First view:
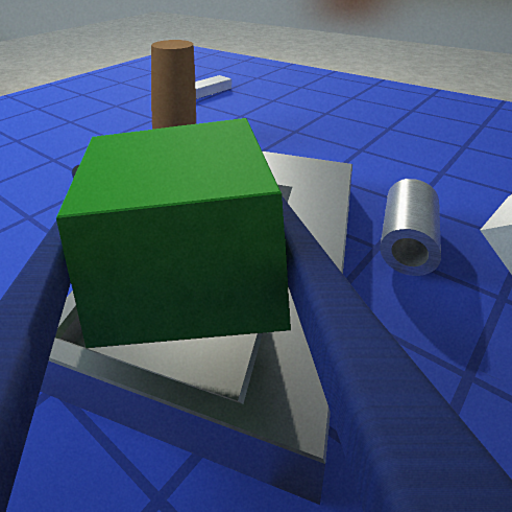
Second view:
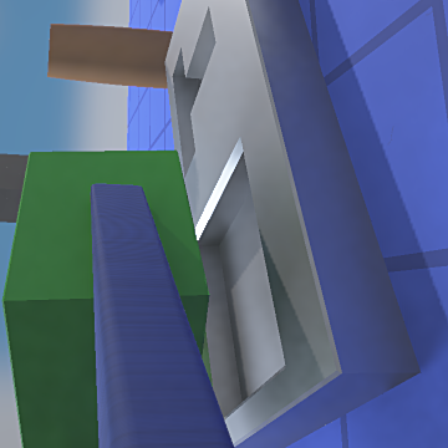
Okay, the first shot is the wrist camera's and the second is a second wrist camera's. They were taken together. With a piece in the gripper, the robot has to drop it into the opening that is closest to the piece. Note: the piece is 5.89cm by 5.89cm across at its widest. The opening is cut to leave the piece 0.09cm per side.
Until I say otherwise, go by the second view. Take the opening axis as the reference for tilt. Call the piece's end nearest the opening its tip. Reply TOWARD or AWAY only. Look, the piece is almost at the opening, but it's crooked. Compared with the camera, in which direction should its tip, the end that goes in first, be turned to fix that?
AWAY

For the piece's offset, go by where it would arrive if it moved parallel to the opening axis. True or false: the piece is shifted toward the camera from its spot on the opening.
True

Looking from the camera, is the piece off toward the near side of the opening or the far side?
Near side

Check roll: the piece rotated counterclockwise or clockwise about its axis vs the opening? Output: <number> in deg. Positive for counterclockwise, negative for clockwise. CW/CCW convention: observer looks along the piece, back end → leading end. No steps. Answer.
21.6

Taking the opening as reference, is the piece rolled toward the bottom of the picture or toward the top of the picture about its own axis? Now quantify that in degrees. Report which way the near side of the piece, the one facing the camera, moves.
up, 21.6°

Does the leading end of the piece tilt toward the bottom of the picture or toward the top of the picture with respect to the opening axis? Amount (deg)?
up, 2.5°

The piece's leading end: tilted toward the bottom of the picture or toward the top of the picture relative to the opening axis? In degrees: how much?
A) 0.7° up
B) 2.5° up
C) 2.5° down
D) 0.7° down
B

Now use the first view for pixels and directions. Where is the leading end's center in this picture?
[184, 275]

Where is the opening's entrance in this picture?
[176, 297]

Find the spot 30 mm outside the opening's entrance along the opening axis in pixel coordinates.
[174, 226]

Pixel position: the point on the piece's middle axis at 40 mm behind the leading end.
[169, 169]

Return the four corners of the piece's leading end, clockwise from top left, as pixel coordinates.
[110, 236], [255, 221], [291, 331], [86, 349]

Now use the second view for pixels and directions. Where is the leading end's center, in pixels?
[184, 293]

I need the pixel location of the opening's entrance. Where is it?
[224, 289]

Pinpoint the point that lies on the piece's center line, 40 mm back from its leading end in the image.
[41, 297]

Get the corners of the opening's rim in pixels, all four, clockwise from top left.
[239, 145], [280, 361], [211, 423], [190, 245]

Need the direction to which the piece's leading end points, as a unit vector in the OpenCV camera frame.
[1.00, -0.01, 0.07]

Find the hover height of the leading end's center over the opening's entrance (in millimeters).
13.8 mm

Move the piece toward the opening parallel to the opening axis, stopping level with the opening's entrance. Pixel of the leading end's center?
[230, 294]

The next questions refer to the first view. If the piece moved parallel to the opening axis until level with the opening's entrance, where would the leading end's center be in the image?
[184, 306]

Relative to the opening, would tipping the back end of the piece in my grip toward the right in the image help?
Yes

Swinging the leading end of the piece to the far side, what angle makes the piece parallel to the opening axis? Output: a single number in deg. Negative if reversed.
2.7

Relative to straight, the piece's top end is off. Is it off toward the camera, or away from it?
away
